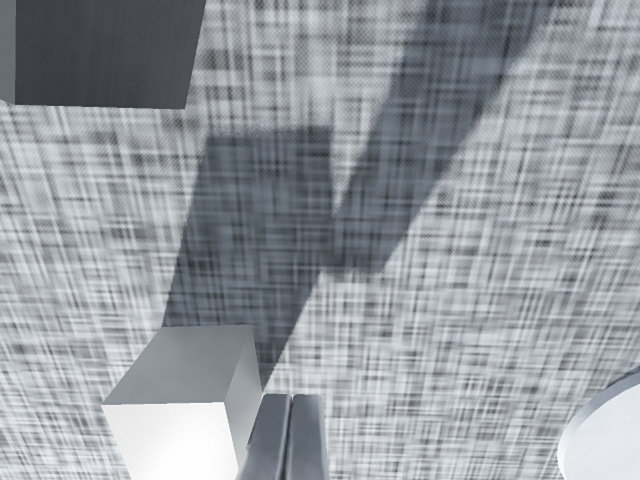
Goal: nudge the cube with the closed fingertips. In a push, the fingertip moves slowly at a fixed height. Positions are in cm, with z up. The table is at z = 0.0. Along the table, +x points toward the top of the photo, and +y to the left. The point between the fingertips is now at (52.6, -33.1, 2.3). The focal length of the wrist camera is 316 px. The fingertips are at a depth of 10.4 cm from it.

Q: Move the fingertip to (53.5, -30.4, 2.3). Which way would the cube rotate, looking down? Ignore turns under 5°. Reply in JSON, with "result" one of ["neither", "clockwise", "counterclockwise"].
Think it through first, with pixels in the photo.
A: The push goes from (292, 409) to (207, 388).
In the photo, it goes mostly left.
The center of mass is at (197, 398). Projected to the push's height, it's at (191, 412).
The push's line passes above the center of mass.
Pushing left, above the center of mass, turns it counterclockwise.
Answer: {"result": "counterclockwise"}
